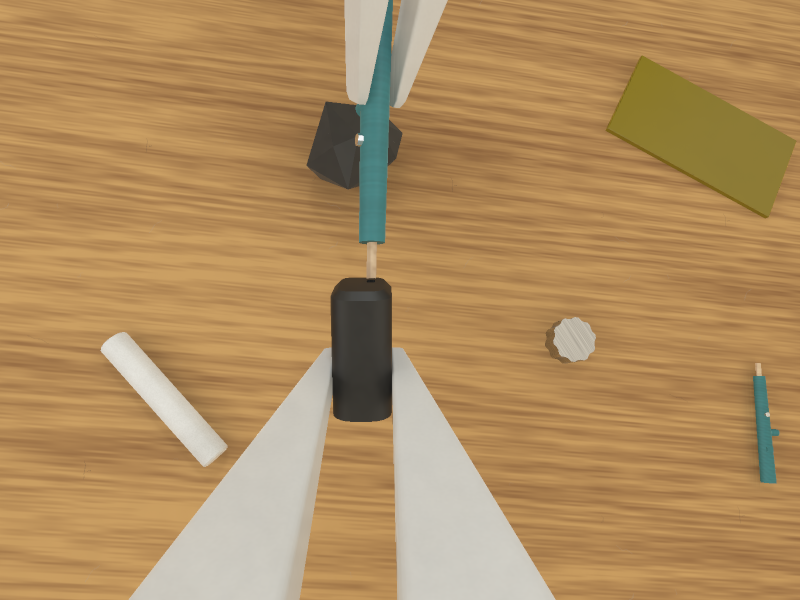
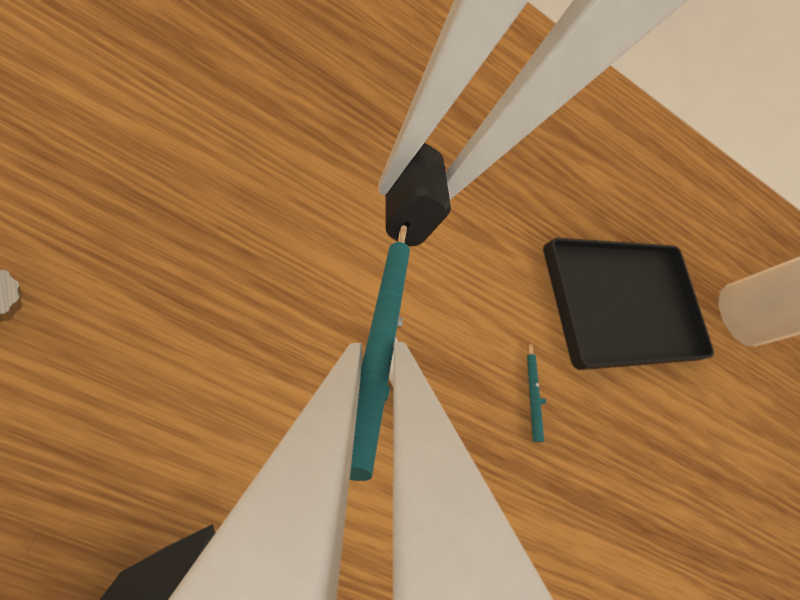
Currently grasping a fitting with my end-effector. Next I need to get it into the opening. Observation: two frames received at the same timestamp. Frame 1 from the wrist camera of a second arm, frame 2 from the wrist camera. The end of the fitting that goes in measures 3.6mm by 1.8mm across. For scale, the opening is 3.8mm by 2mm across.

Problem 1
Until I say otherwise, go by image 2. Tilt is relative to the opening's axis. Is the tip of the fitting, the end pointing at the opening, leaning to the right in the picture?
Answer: Yes
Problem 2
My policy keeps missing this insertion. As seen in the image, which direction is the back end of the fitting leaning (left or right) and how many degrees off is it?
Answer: Left, 9.5 degrees
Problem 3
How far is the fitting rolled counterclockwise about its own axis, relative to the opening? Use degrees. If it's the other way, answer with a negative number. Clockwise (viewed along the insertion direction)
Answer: 20.2
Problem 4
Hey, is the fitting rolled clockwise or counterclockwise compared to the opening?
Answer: Counterclockwise
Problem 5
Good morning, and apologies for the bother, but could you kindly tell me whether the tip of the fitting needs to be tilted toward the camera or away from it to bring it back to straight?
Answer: Away
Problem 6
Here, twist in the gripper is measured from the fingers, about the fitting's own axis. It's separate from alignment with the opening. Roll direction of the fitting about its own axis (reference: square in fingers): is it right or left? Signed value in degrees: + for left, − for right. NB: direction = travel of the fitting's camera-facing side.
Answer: -14.9
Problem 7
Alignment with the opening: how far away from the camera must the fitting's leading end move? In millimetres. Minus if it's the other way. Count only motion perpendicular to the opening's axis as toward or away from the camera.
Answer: -1
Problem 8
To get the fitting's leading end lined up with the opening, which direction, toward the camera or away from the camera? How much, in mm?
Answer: Toward, 1 mm
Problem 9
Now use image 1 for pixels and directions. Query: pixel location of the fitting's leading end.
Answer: [371, 278]
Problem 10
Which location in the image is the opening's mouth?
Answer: [371, 281]
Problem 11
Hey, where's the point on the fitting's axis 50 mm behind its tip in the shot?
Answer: [375, 77]
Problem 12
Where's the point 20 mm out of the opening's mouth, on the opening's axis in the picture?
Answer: [370, 197]
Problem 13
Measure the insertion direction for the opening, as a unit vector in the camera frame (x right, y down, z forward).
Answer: [0.00, 0.98, 0.22]
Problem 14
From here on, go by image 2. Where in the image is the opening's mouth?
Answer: [405, 226]
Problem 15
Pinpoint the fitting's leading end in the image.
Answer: [403, 229]
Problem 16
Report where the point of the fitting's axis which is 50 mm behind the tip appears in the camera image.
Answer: [375, 370]
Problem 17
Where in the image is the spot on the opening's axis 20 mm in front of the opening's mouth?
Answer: [406, 267]
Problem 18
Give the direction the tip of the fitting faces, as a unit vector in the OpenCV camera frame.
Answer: [0.15, -0.79, 0.59]
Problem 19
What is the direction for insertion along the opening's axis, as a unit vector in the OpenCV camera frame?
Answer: [0.00, -0.67, 0.74]
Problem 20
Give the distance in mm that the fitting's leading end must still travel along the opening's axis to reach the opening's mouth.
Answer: 0 mm
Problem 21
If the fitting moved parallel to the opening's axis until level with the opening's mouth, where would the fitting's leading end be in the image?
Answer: [403, 228]
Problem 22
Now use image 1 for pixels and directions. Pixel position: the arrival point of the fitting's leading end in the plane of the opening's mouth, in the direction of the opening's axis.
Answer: [371, 280]
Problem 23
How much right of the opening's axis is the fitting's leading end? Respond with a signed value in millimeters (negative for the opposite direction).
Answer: 0
